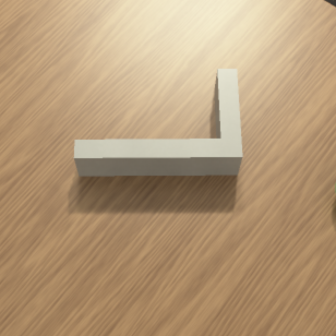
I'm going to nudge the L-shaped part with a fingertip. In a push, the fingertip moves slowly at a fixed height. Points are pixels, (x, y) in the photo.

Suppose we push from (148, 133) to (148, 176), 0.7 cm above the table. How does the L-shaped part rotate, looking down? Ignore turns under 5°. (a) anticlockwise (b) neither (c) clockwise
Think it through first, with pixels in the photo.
In the photo, it goes mostly down.
The center of mass is at (181, 142). Projected to the push's height, it's at (181, 147).
The push's line passes left of the center of mass.
Pushing down, left of the center of mass, turns it counterclockwise.
Answer: a
